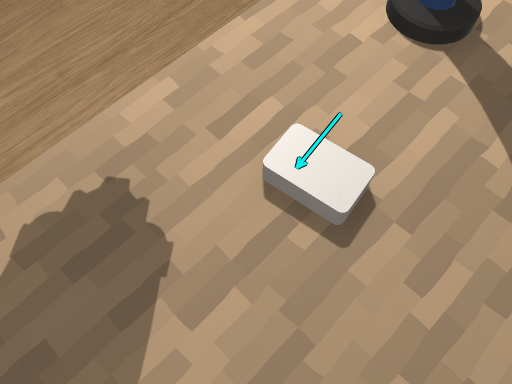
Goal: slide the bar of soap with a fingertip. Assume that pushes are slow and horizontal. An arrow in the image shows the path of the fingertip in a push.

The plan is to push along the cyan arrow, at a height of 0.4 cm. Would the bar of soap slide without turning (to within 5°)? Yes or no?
No
